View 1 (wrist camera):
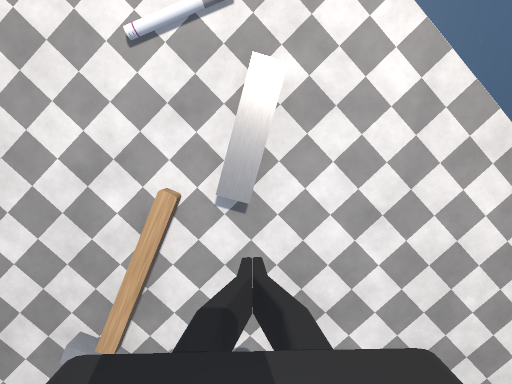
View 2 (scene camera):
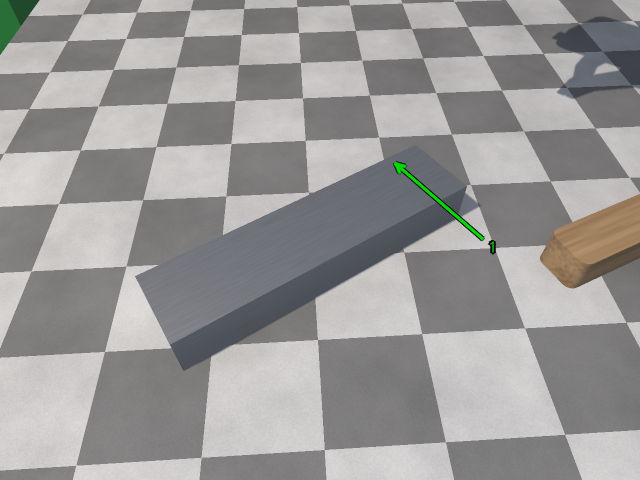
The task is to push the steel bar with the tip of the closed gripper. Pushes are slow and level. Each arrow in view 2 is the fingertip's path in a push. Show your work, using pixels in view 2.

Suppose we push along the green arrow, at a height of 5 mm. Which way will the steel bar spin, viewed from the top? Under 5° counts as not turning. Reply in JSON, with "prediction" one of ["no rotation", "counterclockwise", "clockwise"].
Center of mass: (314, 243)
Path: (482, 238) to (396, 163)
Looking along the push, its line passes 86 mm right of the center of mass.
Pushing on the right turns it counterclockwise.
Answer: {"prediction": "counterclockwise"}
